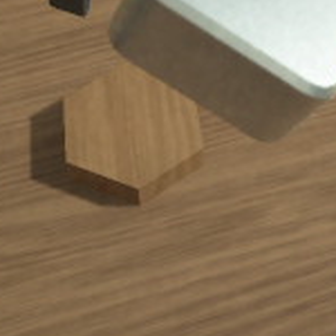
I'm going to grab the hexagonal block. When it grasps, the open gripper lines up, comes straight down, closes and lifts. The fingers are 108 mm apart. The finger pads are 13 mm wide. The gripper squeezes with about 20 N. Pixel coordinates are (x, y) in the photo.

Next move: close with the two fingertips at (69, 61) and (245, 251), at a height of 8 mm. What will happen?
It's held firmly, and lifts cleanly.
